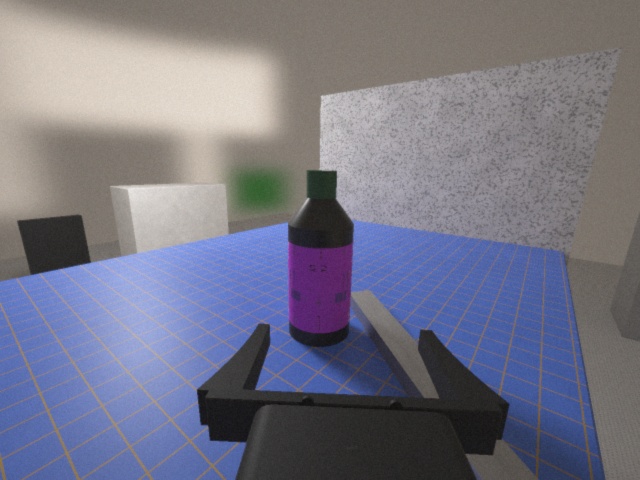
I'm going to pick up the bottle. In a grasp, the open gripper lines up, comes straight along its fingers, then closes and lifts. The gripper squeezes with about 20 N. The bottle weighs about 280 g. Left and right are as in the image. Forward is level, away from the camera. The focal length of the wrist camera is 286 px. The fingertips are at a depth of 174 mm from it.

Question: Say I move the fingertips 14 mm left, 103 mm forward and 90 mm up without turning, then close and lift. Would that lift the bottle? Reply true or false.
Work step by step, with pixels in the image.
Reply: Open fingertips: [270, 176] and [373, 178]
Their height above the table: 156 mm
Way in: clear.
The fingers overlap it by 2 mm from their tips.
They meet a corner or a slope.
That's too steep for friction to hold.
Answer: false
